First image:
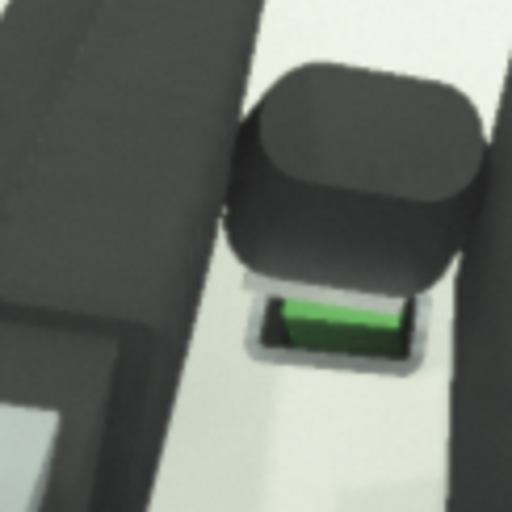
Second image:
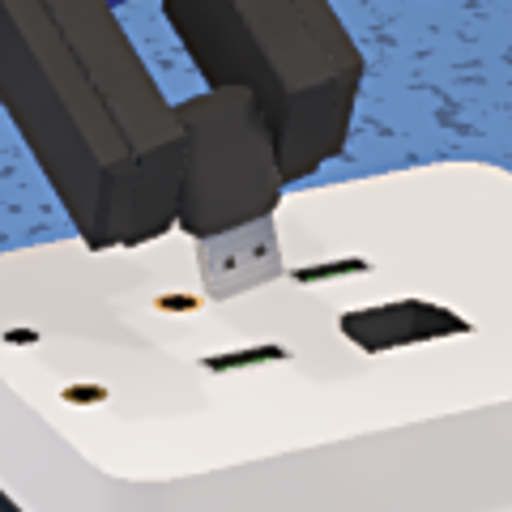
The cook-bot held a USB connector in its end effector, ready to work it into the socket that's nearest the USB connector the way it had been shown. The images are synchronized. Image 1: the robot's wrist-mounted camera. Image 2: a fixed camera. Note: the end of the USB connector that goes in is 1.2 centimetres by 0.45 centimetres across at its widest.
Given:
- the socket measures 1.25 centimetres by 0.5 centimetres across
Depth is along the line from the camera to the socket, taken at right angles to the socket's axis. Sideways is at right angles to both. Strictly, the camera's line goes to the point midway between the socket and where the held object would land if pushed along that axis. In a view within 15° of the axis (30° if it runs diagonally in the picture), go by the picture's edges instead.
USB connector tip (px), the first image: (325, 272)
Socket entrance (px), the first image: (339, 321)
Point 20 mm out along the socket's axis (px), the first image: (315, 240)
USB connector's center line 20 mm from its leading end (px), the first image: (354, 185)
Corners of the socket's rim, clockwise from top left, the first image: (270, 281), (419, 296), (409, 362), (257, 346)
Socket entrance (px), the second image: (245, 358)
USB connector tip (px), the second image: (244, 284)
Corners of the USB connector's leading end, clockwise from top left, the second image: (203, 293), (272, 265), (286, 275), (216, 304)
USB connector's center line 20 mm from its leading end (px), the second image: (220, 167)
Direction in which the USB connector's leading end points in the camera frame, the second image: [0.16, 0.79, 0.59]
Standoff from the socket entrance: 12.3 mm
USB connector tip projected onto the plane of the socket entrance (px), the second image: (245, 358)
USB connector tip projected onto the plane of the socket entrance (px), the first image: (339, 319)
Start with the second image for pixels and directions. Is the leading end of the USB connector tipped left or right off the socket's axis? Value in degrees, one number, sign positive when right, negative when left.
10
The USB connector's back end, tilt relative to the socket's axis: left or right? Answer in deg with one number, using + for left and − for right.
10
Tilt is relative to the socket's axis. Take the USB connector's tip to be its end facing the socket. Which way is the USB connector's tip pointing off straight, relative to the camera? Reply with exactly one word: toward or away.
away
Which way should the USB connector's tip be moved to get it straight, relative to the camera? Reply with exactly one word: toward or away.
toward
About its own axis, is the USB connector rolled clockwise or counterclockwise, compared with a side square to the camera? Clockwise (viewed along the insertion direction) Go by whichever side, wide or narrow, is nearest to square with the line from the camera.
Counterclockwise
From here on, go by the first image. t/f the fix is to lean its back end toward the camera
false
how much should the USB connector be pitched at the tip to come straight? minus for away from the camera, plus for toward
+5°
